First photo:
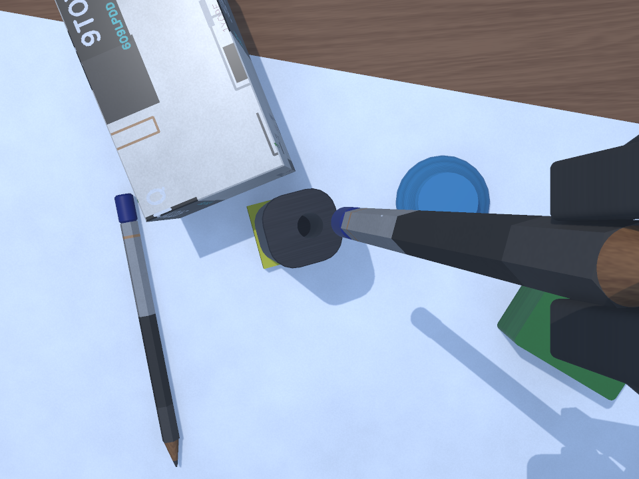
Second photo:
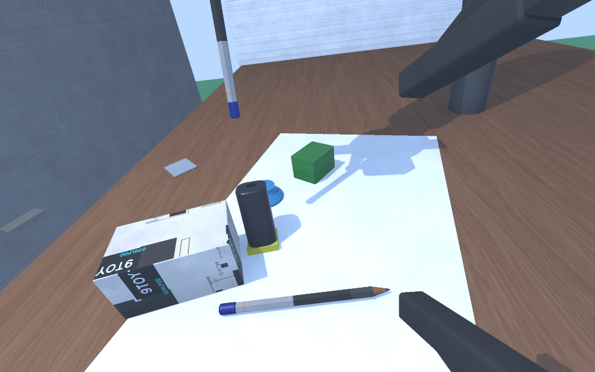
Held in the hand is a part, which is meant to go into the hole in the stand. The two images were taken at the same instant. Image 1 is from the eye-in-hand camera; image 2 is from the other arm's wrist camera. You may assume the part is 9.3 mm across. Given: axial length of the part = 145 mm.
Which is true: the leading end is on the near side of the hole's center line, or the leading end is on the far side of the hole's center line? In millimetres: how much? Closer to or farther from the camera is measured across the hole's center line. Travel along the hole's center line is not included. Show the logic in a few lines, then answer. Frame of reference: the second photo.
Leading end at [235, 117], hole at [250, 185]
Gap along the axis ≈ 68.2 mm
Pushed straight in, it lands at [250, 185]
Its miss has a component of 0.4 px to the far side
Scale that way ≈ 0.34 px/mm
Offset = 0.4 / 0.34 = 1.2 mm
=> far side, 1.2 mm
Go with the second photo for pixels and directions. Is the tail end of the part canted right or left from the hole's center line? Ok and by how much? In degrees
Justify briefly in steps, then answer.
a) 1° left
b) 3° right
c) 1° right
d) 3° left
Leading end at [235, 117]
50 mm back along its center line: [225, 58]
If it were straight, that would be at [222, 59]
The difference has a component of 3.3 px right
At about 1.18 px/mm, that's 3.3 / 1.18 = 2.8 mm
Its tail end leans asin(2.8 / 50) = 3° that way, so its leading end points left
=> b
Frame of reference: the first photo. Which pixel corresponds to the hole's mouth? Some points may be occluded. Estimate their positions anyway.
[310, 225]
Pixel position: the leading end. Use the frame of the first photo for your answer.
[345, 222]
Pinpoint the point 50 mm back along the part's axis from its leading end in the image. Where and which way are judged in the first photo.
[393, 229]
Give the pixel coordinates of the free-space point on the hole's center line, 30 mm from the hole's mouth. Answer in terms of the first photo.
[321, 224]
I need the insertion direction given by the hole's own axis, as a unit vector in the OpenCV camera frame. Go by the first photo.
[-0.15, -0.01, 0.99]
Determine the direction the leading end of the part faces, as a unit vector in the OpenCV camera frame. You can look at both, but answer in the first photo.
[-0.18, -0.06, 0.98]
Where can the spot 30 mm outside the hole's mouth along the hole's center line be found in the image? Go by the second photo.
[244, 157]
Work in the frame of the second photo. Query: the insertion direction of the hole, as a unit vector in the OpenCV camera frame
[0.14, 0.91, 0.38]
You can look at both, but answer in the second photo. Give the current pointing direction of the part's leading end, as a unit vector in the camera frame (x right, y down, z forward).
[0.09, 0.93, 0.37]
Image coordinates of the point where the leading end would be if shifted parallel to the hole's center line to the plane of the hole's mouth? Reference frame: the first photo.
[313, 224]
